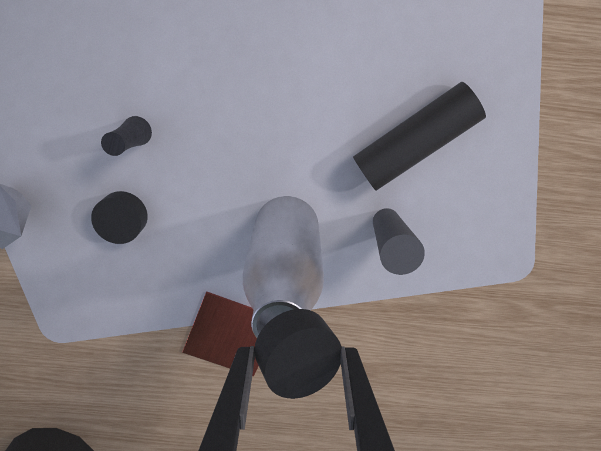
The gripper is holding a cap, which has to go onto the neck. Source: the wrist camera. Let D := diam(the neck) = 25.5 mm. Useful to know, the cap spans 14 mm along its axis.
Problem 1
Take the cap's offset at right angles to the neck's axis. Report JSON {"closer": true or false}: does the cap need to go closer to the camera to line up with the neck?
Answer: {"closer": false}
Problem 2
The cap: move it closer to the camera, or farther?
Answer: Farther
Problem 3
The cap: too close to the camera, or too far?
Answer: Too close
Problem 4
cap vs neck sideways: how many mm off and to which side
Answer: 5.4 mm, right
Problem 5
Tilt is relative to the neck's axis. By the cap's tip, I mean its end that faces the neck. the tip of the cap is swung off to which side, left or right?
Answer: left
